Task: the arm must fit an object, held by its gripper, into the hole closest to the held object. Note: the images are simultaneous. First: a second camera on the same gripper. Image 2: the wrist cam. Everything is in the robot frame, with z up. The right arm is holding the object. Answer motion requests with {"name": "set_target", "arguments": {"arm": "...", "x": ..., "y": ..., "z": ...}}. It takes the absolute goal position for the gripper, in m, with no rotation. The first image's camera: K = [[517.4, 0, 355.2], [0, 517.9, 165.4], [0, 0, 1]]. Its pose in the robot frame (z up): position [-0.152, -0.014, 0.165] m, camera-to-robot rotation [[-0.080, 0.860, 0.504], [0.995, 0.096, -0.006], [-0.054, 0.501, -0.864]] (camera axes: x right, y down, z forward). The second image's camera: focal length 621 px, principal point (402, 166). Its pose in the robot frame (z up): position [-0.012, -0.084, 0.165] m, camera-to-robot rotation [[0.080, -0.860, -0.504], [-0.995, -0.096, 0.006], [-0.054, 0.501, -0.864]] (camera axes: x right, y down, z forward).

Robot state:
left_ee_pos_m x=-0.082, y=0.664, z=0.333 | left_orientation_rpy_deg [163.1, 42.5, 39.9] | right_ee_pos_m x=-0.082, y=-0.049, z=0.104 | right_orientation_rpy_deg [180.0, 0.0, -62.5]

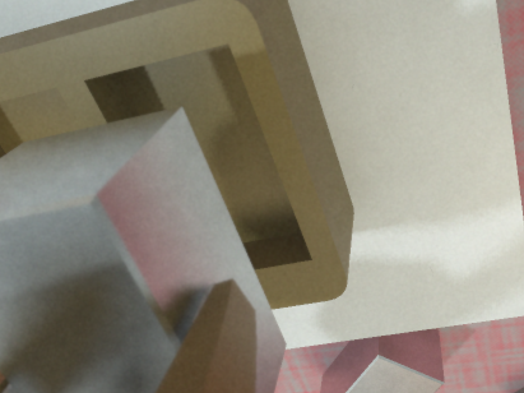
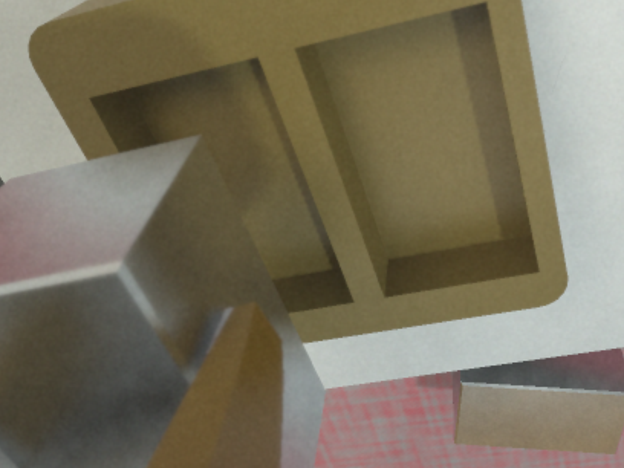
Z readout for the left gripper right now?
0.333
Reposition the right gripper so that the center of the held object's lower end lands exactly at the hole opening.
{"name": "set_target", "arguments": {"arm": "right", "x": -0.083, "y": -0.049, "z": 0.078}}
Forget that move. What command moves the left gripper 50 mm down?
{"name": "set_target", "arguments": {"arm": "left", "x": -0.082, "y": 0.664, "z": 0.283}}
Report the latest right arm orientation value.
[180.0, 0.0, -62.5]
